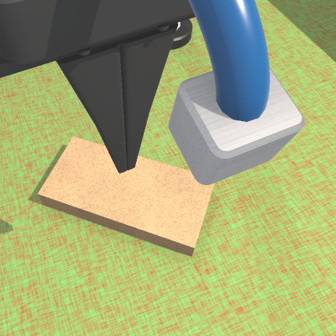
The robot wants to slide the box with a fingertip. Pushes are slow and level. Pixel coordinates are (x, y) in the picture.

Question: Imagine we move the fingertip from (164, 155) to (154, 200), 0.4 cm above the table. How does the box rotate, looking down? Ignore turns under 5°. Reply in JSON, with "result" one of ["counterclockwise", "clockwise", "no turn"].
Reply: {"result": "clockwise"}
